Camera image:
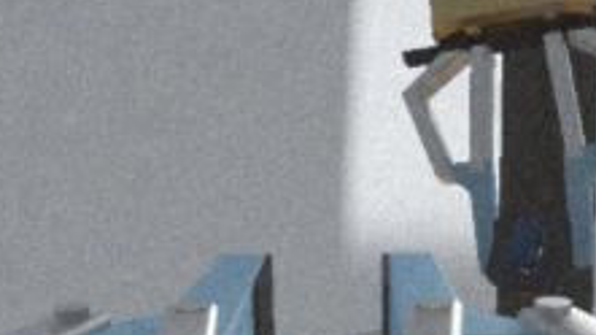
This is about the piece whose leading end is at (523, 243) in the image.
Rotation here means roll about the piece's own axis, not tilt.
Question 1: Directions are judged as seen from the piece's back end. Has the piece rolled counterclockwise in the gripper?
Yes
